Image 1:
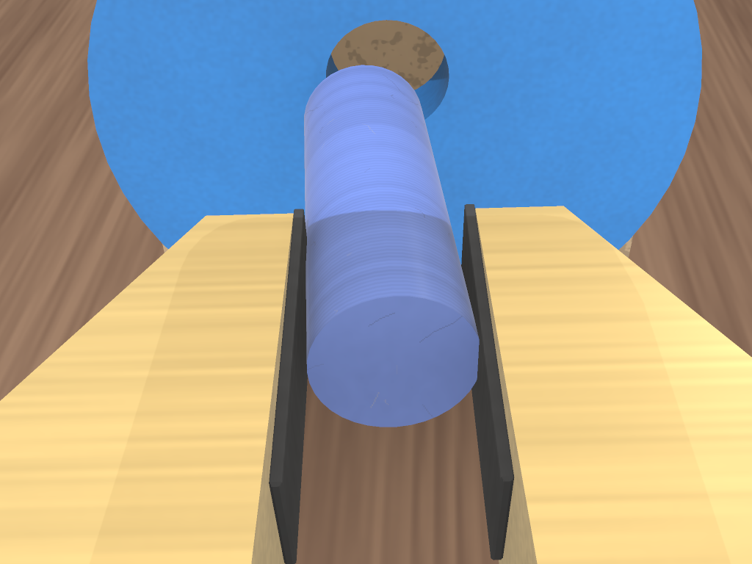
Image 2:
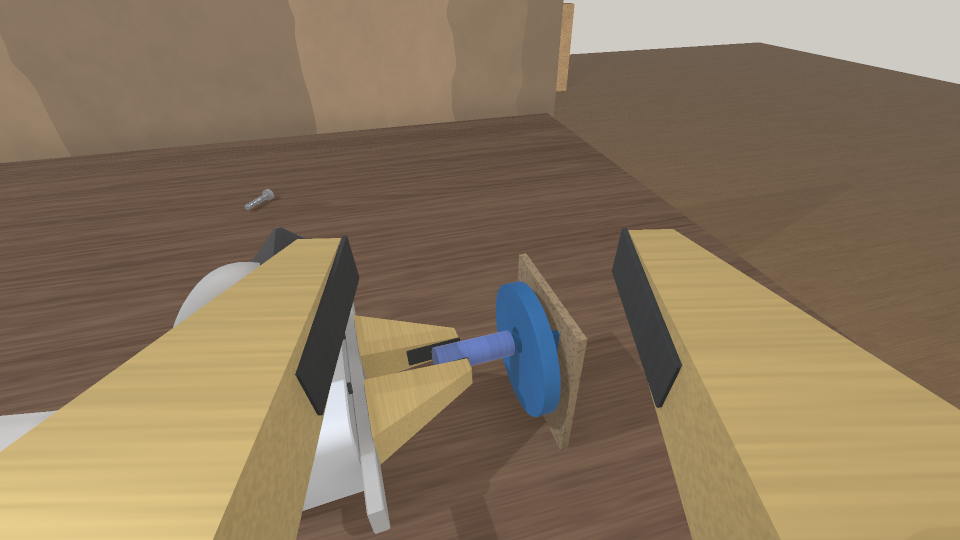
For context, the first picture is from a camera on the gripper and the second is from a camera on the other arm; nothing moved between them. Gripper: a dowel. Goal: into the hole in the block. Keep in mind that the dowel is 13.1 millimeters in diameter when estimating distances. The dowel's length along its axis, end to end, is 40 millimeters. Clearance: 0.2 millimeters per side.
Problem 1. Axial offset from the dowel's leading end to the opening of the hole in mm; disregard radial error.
3.2 mm

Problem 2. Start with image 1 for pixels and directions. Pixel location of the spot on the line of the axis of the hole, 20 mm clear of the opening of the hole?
(386, 183)

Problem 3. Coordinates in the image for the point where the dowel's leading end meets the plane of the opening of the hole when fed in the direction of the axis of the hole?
(364, 106)

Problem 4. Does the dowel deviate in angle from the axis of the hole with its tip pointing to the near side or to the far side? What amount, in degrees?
4.7 deg to the far side

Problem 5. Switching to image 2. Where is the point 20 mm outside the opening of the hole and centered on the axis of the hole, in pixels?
(479, 348)

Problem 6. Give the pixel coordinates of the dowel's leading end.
(509, 342)

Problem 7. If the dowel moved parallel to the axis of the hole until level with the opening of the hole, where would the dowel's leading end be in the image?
(515, 341)

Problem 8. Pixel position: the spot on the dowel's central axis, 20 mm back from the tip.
(473, 351)

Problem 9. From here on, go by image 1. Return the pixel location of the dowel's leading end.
(363, 121)

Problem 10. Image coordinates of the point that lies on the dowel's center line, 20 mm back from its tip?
(376, 220)

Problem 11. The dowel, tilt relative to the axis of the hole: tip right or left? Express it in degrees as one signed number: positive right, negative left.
-4.8

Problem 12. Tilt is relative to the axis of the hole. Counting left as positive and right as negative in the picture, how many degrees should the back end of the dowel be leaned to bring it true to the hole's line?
4.8°

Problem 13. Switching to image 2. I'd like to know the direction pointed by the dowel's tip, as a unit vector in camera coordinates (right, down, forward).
[0.92, -0.16, 0.35]

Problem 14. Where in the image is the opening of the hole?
(517, 340)

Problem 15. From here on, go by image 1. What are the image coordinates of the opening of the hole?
(387, 78)

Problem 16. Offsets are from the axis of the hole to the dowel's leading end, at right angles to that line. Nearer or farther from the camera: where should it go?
nearer

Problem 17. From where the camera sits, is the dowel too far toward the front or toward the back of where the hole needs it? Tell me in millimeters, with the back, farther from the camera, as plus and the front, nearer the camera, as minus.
+3.6 mm

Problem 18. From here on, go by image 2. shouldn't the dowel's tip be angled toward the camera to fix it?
yes

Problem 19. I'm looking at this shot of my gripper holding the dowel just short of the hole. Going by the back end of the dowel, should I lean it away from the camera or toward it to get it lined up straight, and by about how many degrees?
Away from the camera, 6.7°
